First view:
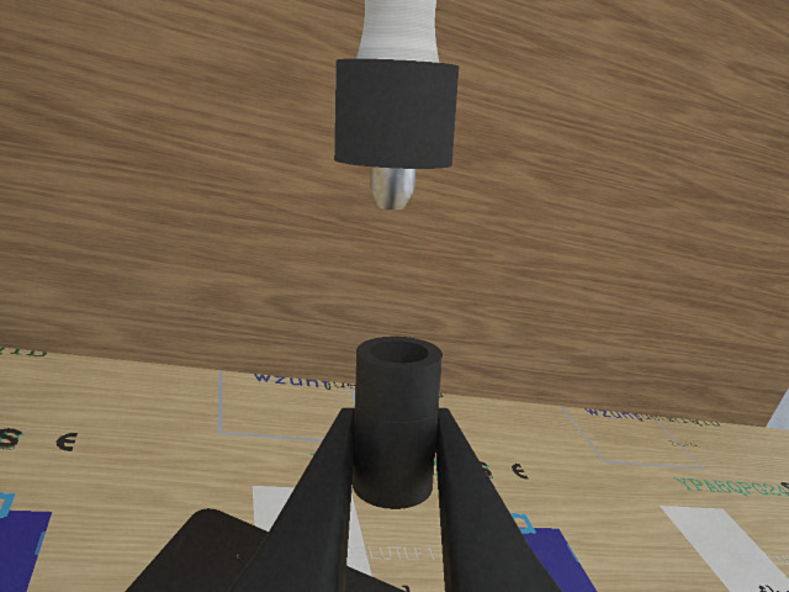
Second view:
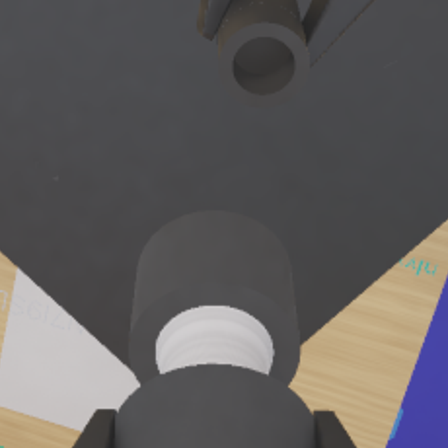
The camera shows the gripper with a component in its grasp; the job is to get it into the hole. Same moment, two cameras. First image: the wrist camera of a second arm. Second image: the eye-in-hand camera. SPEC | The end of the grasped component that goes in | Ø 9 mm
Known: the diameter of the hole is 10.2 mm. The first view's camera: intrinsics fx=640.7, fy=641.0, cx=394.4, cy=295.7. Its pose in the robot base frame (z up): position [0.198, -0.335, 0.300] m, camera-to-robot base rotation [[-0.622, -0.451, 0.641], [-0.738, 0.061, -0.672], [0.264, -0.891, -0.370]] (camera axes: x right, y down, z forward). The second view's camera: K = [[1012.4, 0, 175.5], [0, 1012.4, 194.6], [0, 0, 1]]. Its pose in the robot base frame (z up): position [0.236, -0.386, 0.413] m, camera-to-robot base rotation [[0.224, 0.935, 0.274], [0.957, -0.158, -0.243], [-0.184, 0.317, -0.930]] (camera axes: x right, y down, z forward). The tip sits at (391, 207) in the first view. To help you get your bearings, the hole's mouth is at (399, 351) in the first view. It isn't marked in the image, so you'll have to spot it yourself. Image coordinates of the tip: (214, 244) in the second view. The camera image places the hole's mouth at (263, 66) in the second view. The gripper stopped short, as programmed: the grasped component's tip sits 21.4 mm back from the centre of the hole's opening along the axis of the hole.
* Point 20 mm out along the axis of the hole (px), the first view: (405, 238)
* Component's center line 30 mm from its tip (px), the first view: (398, 44)
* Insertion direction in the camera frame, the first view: [-0.05, 0.96, 0.29]
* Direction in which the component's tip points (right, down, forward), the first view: [-0.05, 0.96, 0.29]
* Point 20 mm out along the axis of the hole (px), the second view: (269, 119)
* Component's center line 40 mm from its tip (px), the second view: (214, 422)
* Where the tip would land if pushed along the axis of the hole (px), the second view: (214, 178)
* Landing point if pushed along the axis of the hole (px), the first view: (386, 310)

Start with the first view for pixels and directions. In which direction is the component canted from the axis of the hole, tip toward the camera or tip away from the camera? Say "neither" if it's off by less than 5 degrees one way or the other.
neither

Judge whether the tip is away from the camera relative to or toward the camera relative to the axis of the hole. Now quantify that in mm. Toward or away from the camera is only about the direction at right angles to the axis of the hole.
Away, 22.1 mm

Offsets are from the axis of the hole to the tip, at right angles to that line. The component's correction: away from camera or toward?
Toward the camera.
